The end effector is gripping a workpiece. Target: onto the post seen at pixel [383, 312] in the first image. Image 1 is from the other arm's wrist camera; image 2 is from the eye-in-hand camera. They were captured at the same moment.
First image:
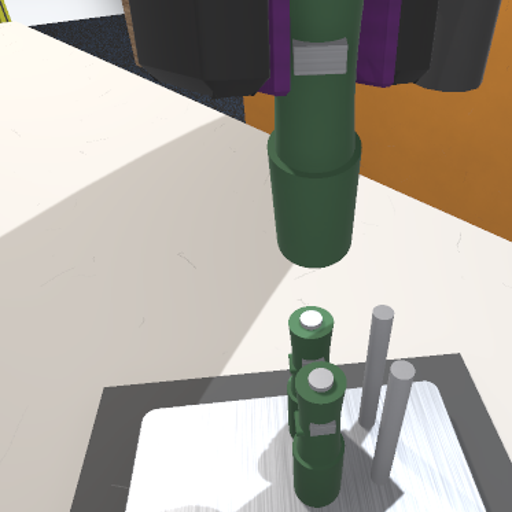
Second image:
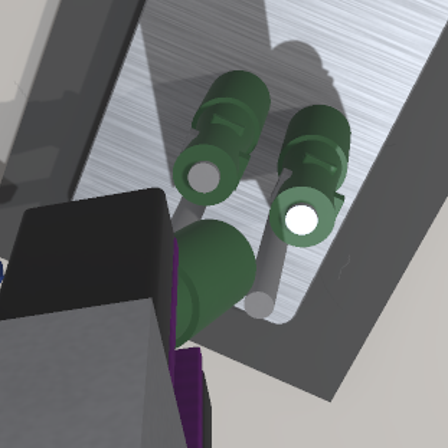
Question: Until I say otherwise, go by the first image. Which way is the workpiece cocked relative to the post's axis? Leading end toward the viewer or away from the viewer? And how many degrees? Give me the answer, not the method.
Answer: away, 16°
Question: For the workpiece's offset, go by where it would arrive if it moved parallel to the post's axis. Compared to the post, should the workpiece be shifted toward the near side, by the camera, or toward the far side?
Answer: Toward the far side, 16 mm.
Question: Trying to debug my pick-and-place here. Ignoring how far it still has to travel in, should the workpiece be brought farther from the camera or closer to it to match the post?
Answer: Farther
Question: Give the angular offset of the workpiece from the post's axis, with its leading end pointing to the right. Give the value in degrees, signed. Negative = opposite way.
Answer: -1
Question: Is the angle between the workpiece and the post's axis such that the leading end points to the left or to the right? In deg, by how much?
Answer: left, 1°
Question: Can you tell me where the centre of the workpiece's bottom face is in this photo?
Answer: (314, 239)
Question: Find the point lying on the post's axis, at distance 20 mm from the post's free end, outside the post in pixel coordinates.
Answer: (393, 246)
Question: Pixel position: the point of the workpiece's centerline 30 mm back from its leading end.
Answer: (314, 85)
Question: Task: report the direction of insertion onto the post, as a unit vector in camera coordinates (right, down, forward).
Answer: [-0.04, 0.76, 0.65]
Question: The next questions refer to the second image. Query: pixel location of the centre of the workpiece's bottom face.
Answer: (213, 263)
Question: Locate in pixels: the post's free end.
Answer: (258, 305)
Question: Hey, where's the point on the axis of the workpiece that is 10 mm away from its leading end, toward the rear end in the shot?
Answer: (185, 281)
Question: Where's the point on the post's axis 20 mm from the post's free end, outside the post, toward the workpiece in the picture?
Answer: (245, 359)
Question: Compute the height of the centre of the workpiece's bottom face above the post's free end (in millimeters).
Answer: 32 mm
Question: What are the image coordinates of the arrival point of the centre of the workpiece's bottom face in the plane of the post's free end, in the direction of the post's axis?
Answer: (240, 187)
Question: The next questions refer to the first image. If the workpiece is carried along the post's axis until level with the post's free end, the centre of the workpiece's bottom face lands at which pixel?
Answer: (312, 355)
